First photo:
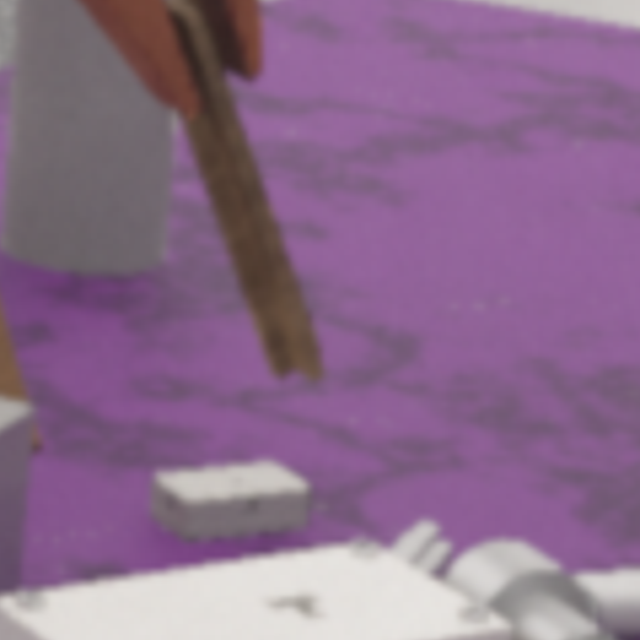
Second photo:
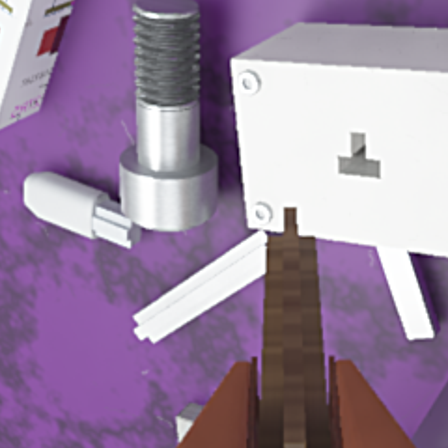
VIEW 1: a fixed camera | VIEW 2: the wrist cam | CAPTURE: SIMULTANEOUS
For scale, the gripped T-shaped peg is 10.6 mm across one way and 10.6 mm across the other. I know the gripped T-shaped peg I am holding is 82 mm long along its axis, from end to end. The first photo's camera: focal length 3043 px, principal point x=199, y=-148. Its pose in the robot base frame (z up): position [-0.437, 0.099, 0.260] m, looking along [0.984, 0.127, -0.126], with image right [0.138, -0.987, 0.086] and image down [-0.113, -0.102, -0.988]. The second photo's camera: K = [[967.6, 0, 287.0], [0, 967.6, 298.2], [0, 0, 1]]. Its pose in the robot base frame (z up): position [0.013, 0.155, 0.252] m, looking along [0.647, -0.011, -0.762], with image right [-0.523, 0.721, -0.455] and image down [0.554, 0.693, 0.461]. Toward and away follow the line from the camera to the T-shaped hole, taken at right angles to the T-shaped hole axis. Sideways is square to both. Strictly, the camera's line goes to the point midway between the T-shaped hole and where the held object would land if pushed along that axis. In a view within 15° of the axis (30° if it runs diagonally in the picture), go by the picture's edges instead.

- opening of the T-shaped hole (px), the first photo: x=302, y=607
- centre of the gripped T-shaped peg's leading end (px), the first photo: x=306, y=370
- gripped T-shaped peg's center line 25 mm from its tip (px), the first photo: x=268, y=264
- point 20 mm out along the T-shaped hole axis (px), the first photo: x=311, y=510
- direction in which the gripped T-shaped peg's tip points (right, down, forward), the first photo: [0.30, 0.88, 0.37]
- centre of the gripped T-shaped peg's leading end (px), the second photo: x=290, y=228
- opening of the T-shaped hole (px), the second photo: x=358, y=154
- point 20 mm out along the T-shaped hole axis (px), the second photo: x=325, y=183
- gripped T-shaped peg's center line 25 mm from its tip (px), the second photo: x=291, y=282
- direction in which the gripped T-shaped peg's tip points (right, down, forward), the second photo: [0.00, -0.47, 0.88]
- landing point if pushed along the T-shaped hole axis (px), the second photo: x=379, y=149
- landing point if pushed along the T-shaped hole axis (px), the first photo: x=283, y=615
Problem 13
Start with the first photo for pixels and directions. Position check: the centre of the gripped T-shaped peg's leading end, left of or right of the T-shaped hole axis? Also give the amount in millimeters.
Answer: left, 3.5 mm
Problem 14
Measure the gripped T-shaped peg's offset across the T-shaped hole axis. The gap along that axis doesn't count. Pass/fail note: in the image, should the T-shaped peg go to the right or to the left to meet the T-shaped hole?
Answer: To the right
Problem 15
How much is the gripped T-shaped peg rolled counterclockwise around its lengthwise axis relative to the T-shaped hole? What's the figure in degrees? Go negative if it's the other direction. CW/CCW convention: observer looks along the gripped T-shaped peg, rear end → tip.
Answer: -3
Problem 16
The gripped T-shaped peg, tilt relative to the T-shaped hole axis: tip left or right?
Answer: right
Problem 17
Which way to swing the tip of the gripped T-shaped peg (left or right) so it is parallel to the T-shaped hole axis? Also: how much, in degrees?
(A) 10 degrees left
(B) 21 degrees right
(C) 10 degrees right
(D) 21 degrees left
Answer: D
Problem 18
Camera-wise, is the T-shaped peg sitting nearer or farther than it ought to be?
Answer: nearer
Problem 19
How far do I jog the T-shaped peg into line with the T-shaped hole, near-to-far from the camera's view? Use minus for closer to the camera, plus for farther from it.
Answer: +5.1 mm
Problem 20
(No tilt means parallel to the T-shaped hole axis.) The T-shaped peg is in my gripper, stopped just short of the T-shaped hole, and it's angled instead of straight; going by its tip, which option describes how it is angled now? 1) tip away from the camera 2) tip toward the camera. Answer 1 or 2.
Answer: 1
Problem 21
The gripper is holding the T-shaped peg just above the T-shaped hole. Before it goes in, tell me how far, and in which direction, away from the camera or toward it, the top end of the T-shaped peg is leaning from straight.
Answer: 18 degrees, toward the camera
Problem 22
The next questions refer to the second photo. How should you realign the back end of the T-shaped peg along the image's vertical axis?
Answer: Tilt it up
